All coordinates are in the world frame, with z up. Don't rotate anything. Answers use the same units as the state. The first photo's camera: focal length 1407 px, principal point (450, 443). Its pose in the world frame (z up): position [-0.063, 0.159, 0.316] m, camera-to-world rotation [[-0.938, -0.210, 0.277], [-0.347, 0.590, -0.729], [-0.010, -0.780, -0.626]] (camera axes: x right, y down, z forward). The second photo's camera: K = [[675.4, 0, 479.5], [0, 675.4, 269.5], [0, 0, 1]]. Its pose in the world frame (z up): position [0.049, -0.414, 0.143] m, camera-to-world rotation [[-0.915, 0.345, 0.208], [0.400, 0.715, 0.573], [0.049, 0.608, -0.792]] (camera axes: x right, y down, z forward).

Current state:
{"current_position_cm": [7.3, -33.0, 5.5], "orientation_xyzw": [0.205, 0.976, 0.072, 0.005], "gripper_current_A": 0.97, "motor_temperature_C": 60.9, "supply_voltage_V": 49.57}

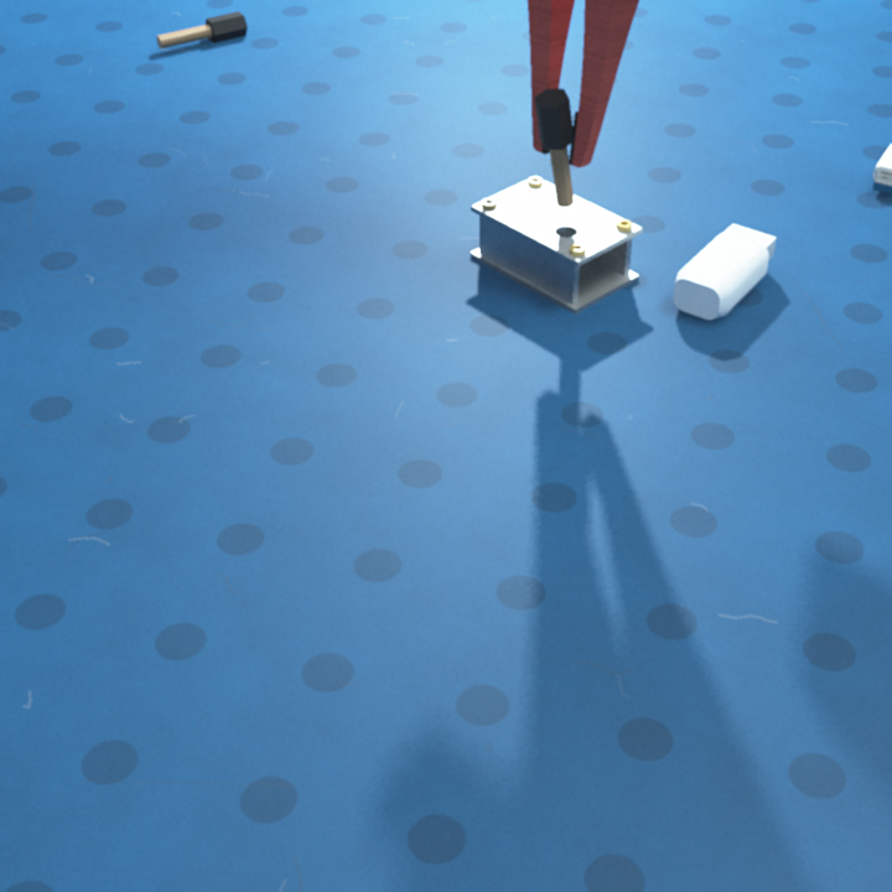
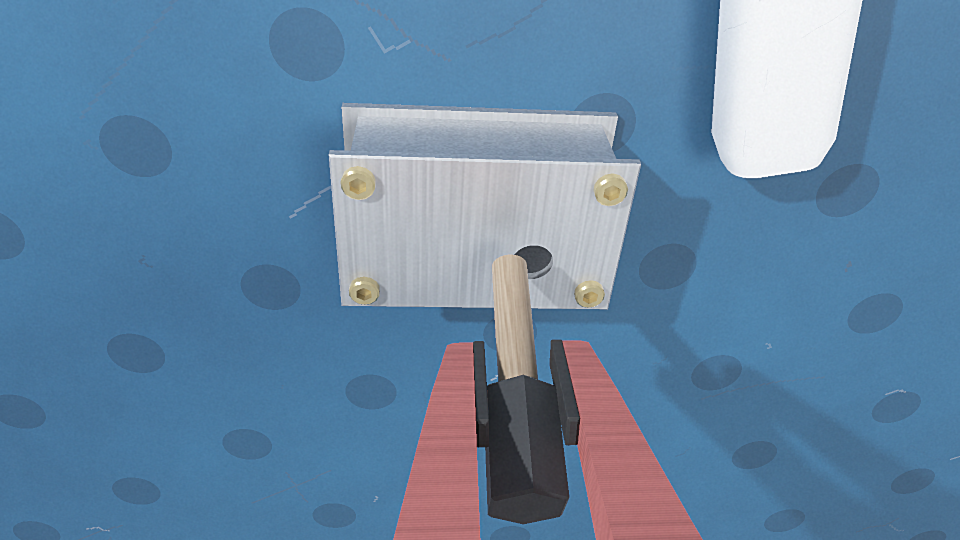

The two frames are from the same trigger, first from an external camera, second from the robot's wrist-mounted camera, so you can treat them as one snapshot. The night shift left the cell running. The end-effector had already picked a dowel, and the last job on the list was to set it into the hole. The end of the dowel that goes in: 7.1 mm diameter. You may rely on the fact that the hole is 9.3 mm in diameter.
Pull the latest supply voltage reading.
49.57 V
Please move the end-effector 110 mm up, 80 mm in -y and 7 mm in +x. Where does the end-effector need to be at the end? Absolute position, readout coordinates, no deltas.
[8.0, -41.0, 16.5]
